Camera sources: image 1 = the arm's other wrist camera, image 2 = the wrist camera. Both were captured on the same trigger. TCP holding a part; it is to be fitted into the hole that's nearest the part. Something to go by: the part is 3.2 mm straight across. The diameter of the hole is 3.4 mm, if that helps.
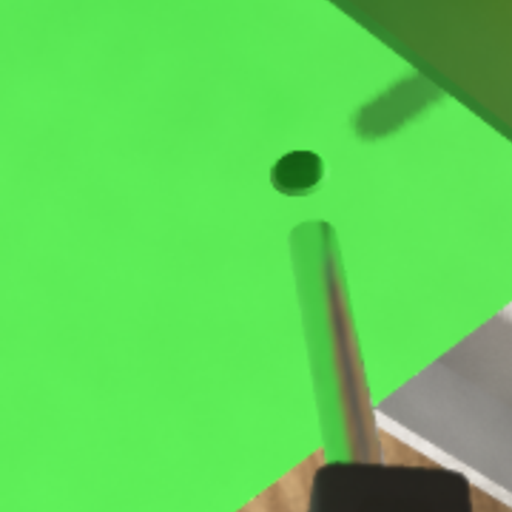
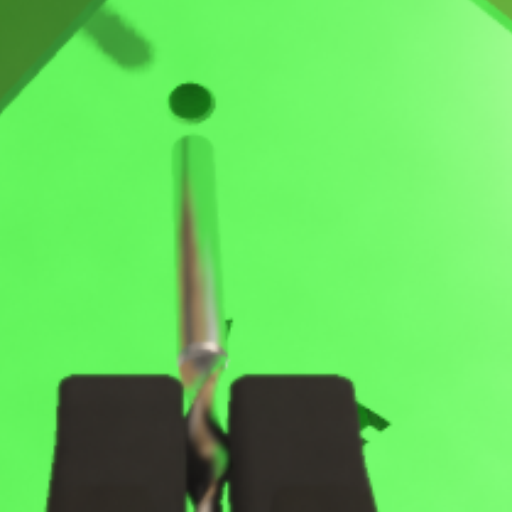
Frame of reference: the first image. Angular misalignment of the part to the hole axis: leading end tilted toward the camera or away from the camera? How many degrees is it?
0°
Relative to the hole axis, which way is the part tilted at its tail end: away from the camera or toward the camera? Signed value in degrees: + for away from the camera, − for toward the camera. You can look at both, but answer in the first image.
0
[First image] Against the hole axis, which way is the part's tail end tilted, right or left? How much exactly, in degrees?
0°
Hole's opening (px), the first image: (300, 173)
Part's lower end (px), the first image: (311, 235)
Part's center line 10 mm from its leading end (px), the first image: (333, 348)
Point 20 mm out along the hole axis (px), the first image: (342, 397)
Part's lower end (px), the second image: (192, 149)
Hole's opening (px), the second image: (189, 103)
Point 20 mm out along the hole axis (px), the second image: (199, 271)
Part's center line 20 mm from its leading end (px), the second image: (201, 335)
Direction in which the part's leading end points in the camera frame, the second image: [-0.01, -0.52, 0.85]
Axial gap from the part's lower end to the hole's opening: 6.1 mm
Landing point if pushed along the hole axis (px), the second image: (190, 103)
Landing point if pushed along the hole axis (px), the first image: (300, 173)
